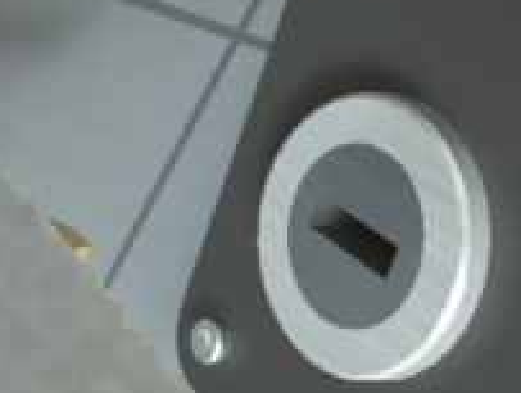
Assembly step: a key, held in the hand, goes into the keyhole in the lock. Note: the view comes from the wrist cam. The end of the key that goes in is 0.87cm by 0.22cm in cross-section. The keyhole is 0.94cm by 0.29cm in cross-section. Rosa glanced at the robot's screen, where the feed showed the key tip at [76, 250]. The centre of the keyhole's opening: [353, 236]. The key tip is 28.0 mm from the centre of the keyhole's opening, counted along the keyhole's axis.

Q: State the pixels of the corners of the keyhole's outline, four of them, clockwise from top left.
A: [321, 193], [399, 247], [386, 280], [309, 225]
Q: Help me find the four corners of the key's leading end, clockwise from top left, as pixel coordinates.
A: [72, 227], [90, 245], [80, 273], [63, 254]
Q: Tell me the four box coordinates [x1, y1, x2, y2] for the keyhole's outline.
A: [309, 193, 399, 280]
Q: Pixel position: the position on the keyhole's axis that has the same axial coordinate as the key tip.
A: [53, 228]
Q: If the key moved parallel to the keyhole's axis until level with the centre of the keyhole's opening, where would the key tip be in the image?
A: [380, 256]
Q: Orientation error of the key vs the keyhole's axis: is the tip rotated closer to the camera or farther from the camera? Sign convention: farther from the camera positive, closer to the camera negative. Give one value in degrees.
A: -2.1
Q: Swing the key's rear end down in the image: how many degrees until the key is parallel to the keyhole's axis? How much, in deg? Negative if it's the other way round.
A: 1.4
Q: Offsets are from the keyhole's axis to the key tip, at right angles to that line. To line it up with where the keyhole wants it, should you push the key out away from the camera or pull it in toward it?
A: Push out
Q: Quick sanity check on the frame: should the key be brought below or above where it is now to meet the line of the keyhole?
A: Above
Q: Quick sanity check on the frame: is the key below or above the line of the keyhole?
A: Below
